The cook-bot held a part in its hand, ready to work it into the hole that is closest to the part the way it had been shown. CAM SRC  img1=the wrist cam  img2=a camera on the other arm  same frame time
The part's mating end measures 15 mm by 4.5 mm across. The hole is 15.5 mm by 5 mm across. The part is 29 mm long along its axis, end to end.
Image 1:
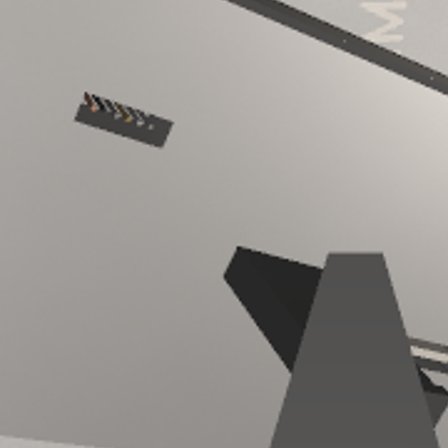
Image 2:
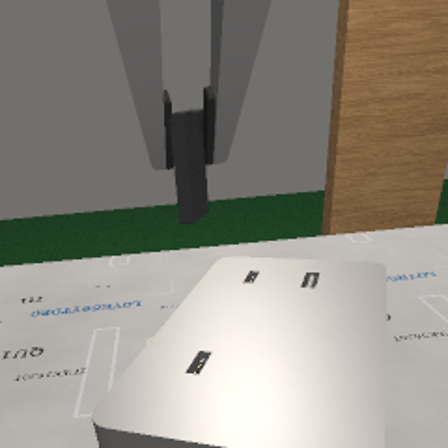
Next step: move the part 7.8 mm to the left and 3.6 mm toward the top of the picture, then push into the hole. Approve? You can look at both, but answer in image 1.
Yes. It's already straight, so go ahead.

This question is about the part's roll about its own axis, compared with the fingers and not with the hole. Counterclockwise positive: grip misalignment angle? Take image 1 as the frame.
-29°

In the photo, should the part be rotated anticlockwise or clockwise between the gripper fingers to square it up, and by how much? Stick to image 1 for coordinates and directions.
It should be rotated 29° anticlockwise between the fingers.
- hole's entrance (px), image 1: [125, 121]
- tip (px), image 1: [279, 273]
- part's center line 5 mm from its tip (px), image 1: [294, 292]
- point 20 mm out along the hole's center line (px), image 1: [158, 171]
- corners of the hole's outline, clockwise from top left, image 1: [85, 92], [174, 121], [162, 148], [73, 120]
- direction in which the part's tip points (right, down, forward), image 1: [-0.43, -0.46, 0.77]
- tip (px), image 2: [194, 218]
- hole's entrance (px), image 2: [199, 362]
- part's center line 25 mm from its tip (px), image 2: [187, 126]
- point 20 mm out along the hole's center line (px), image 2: [194, 310]
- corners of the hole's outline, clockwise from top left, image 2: [199, 350], [212, 352], [199, 374], [185, 372]
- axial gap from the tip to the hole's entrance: 47.7 mm
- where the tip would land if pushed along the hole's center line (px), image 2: [204, 350]
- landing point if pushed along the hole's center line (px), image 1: [174, 133]

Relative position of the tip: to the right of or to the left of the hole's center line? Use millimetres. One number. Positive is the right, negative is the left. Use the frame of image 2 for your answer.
+2.5

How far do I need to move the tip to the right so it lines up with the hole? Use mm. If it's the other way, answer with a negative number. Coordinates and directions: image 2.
-2.5
